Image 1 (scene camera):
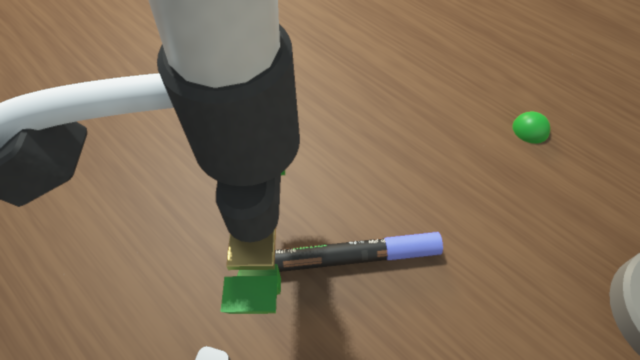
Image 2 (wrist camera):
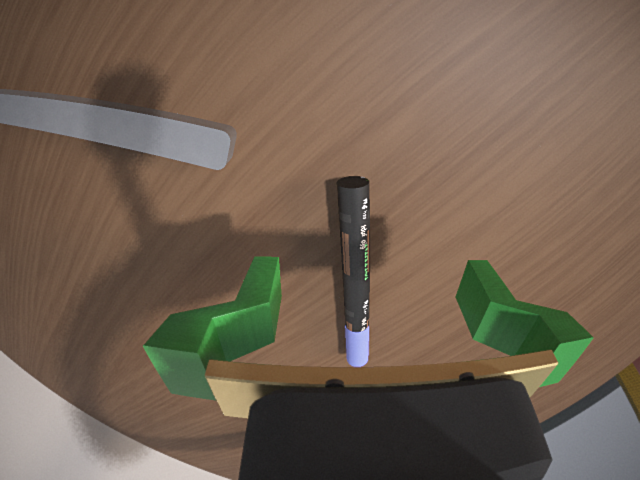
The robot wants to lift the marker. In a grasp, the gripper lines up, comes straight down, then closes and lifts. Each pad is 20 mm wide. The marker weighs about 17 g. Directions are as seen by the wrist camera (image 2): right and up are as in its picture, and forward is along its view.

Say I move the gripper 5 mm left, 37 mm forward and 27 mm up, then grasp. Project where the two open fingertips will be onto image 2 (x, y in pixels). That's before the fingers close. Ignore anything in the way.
(279, 215) and (422, 219)

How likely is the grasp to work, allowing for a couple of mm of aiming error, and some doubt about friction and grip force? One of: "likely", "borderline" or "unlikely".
borderline

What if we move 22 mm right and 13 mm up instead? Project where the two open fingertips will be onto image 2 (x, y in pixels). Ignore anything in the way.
(337, 244) and (505, 247)

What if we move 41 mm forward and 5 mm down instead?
(290, 277) and (428, 279)

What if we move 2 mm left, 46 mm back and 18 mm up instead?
(246, 226) and (523, 234)

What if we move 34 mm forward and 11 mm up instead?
(288, 246) and (433, 249)

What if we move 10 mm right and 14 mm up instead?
(306, 240) and (483, 244)

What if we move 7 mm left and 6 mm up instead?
(261, 263) and (446, 266)

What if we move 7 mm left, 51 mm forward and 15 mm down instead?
(279, 293) and (410, 295)
